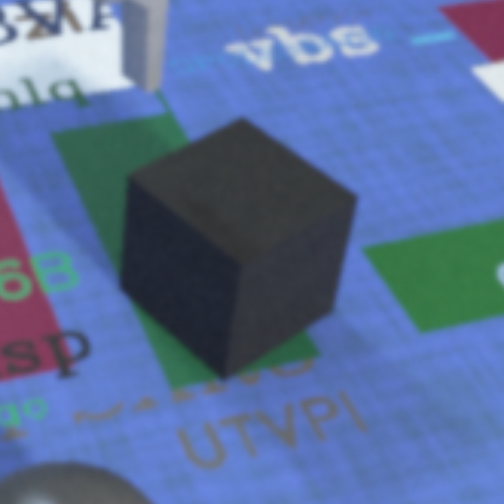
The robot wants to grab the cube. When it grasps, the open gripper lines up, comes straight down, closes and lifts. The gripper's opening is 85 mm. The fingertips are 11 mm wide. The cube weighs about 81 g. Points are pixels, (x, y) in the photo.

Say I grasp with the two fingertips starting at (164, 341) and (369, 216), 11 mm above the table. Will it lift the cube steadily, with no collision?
Yes
